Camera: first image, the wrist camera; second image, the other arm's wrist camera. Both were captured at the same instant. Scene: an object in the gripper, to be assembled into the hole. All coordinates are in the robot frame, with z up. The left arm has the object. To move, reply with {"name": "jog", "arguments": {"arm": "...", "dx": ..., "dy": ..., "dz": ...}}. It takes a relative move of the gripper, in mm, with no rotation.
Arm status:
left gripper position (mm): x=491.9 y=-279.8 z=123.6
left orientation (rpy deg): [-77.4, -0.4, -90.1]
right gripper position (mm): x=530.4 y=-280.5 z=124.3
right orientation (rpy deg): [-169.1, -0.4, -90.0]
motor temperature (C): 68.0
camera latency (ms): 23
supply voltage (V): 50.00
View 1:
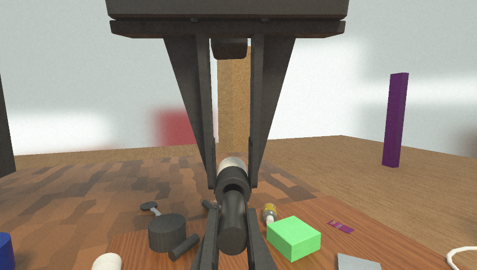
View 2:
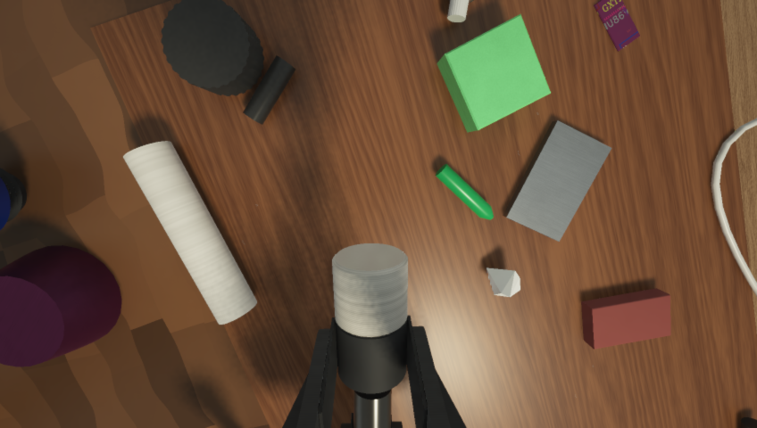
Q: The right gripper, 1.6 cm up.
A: {"name": "jog", "arguments": {"arm": "right", "dx": 0.0, "dy": 0.0, "dz": 16.0}}
